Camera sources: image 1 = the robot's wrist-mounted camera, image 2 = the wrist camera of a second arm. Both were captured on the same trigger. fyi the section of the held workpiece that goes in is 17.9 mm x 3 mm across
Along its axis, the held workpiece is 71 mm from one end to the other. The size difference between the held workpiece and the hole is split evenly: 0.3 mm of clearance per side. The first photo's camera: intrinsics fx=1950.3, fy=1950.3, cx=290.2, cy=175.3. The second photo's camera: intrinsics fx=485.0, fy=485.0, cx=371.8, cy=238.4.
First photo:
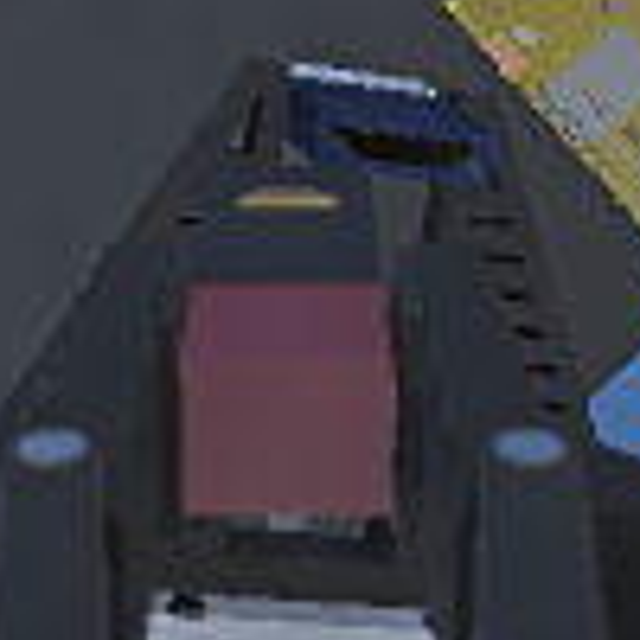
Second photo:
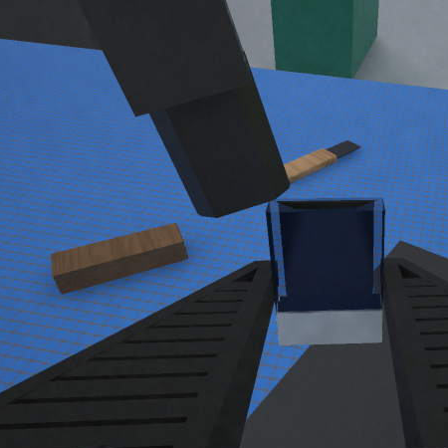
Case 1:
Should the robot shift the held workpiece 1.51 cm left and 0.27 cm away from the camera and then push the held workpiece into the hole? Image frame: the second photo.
Not yet. That move goes the wrong way. Tilt the held workpiece's tail end 13° right and 4° away from the camera, pivoting on its tip. Roll it 11° clockwise, as seen from its tail end. Shift the held workpiece 1.51 cm right and 0.27 cm away from the camera. Then slide it straight in.
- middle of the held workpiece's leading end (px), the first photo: (287, 176)
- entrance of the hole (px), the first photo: (406, 150)
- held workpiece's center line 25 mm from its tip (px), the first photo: (287, 250)
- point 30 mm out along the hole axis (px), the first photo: (488, 219)
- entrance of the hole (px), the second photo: (326, 204)
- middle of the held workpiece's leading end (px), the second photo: (245, 205)
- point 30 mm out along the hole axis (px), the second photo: (319, 41)
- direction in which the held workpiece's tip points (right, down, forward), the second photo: [0.21, 0.81, 0.55]
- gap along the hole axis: 0.21 cm
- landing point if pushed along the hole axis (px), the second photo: (247, 215)
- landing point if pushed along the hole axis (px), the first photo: (283, 172)
